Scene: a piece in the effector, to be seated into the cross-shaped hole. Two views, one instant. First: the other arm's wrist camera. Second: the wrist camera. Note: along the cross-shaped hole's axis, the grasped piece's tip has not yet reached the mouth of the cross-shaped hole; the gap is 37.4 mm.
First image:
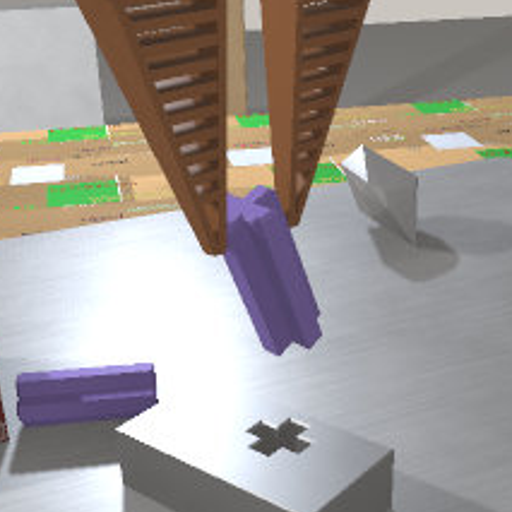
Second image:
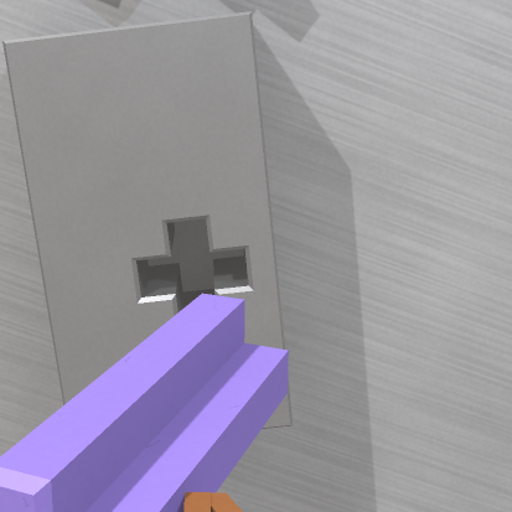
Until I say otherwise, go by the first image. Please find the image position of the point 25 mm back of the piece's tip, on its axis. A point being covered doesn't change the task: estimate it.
(271, 278)
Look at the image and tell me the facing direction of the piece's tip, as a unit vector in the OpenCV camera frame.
[0.27, 0.65, 0.71]
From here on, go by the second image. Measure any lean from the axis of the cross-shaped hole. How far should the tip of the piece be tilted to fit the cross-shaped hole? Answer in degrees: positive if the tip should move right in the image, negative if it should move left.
-23°
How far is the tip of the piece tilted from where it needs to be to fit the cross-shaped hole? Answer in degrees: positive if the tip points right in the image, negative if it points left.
+23°
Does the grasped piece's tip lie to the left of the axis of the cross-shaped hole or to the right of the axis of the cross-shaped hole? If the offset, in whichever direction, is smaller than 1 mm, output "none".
right
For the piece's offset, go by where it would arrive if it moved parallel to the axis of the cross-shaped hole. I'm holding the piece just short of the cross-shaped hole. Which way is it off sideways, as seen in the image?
Right.
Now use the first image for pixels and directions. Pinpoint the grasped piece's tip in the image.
(293, 334)
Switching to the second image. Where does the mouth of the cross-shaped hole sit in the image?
(192, 274)
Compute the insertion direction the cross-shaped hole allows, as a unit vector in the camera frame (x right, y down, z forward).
[0.00, -0.23, 0.97]
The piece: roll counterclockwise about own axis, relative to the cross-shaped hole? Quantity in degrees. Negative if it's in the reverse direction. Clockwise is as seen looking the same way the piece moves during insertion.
-7
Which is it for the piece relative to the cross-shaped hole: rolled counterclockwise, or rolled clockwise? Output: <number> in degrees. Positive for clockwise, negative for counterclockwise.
7
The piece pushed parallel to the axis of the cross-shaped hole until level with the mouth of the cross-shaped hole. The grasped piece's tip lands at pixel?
(221, 282)
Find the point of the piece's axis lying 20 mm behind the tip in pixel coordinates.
(170, 415)
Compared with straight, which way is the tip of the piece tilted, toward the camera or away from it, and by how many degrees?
Toward the camera, 2°
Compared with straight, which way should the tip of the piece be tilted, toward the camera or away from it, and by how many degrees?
Away from the camera, 2°
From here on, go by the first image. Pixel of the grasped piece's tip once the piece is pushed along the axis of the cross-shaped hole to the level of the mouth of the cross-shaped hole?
(295, 431)
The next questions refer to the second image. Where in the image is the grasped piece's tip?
(226, 357)
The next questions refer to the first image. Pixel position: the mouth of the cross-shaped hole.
(279, 436)
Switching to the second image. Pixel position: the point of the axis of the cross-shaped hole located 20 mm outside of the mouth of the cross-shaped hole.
(190, 308)
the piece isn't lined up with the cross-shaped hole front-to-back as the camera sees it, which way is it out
back, away from the camera
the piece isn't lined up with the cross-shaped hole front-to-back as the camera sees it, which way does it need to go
forward, toward the camera
